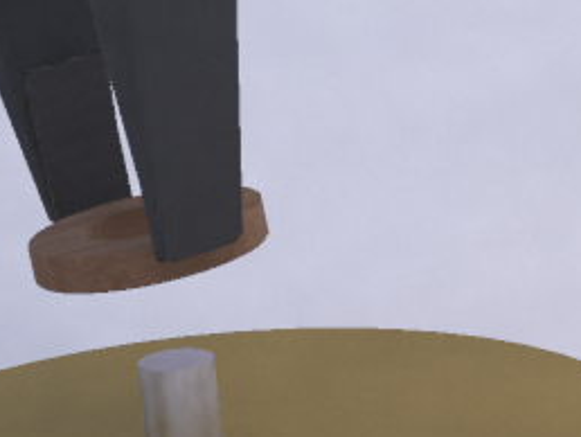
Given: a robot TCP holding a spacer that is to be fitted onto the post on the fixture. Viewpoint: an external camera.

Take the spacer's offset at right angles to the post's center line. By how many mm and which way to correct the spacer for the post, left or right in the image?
1.7 mm right
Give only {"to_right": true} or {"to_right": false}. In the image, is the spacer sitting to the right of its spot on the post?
{"to_right": false}
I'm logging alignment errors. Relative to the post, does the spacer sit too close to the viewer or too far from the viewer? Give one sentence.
It sits too far from the viewer.
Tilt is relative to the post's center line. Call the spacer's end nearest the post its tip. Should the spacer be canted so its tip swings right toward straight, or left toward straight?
Left
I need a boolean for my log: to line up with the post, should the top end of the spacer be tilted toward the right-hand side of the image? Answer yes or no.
yes
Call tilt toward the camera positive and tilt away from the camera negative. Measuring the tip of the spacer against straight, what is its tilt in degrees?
+2°
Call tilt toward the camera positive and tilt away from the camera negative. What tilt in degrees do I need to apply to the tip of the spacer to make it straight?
-2°
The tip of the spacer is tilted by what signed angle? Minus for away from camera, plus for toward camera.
+2°
